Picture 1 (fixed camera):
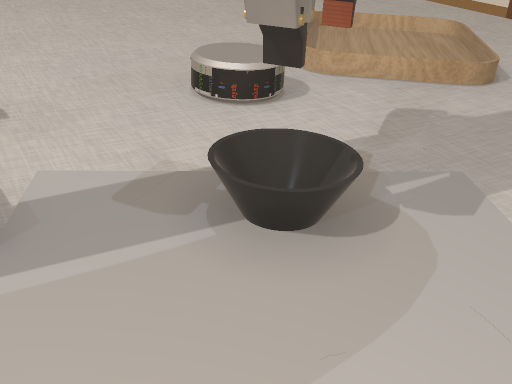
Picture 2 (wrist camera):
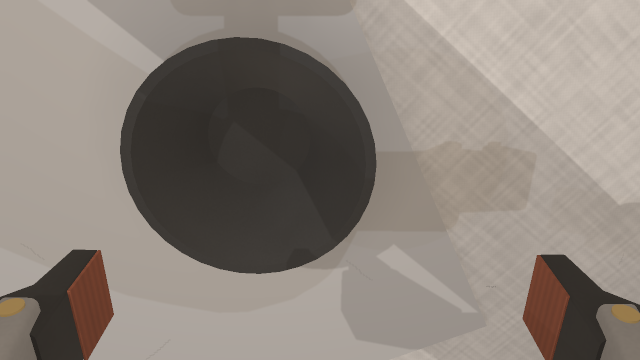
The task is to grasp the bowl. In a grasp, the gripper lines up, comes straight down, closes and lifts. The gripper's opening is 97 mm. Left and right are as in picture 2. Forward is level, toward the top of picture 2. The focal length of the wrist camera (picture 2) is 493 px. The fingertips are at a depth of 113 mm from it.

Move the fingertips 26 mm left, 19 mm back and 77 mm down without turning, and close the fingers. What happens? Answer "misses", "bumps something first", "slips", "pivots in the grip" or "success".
success

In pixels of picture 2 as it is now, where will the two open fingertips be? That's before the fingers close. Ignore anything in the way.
[127, 203] and [378, 206]

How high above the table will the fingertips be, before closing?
15 mm

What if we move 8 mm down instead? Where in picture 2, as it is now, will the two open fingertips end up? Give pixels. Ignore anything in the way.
[120, 263] and [517, 267]

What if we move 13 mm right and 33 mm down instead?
[197, 215] and [531, 218]

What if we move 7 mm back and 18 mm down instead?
[138, 262] and [499, 265]

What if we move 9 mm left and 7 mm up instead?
[52, 302] and [498, 307]
